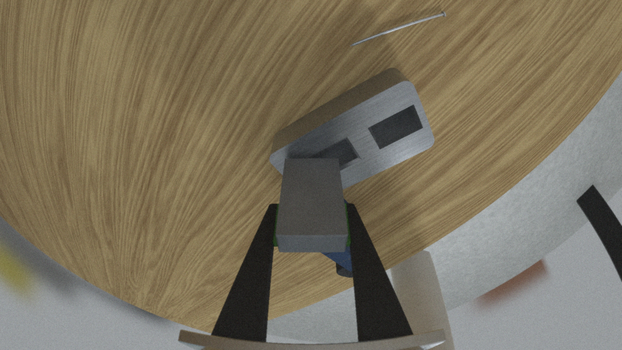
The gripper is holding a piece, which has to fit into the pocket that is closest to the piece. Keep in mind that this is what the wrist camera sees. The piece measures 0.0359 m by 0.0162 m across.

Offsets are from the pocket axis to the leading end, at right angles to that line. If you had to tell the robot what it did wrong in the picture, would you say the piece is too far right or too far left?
I'd say it's too far left.
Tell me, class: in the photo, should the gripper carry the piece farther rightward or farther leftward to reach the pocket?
It should carry it farther rightward.
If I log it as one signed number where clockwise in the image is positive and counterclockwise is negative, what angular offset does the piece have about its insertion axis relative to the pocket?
33°
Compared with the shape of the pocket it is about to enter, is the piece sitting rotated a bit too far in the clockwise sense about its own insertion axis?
Yes
